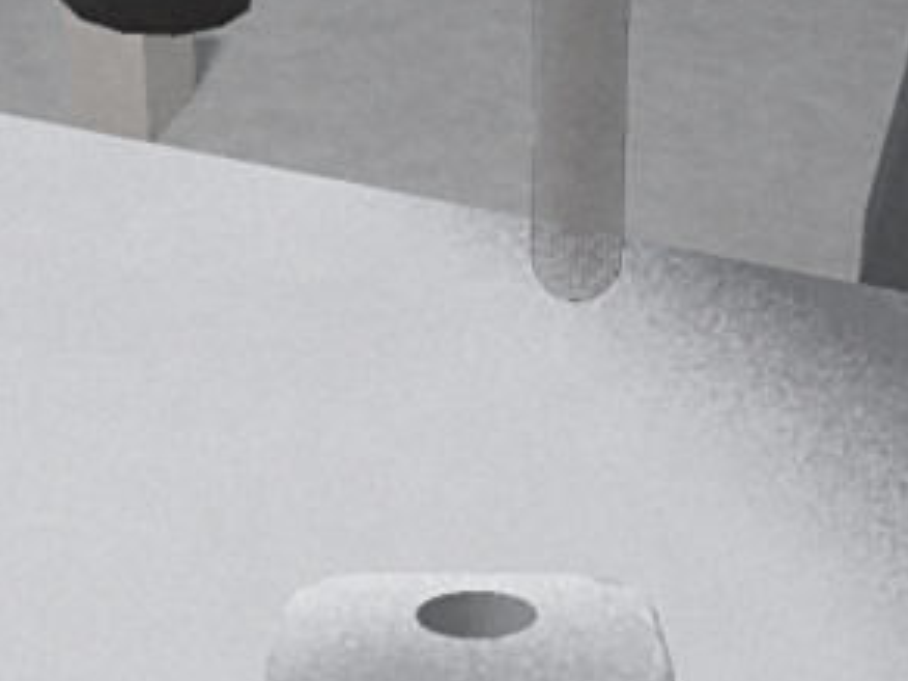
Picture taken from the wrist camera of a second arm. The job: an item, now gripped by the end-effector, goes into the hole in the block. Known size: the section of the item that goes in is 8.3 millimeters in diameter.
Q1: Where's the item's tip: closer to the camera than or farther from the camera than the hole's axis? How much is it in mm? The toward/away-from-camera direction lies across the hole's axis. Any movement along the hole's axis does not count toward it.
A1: Farther, 9 mm
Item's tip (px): [575, 300]
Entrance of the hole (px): [476, 614]
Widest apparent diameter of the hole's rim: 123 px
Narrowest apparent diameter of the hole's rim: 49 px
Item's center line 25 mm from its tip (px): [580, 15]
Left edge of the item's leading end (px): [554, 300]
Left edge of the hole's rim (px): [415, 613]
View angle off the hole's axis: 66.8 degrees
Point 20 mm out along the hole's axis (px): [476, 399]
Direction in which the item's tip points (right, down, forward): [0.00, 0.96, 0.28]
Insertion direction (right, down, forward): [0.00, 0.96, 0.28]
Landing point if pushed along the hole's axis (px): [570, 576]
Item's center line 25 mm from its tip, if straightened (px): [580, 15]
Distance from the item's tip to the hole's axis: 13 mm
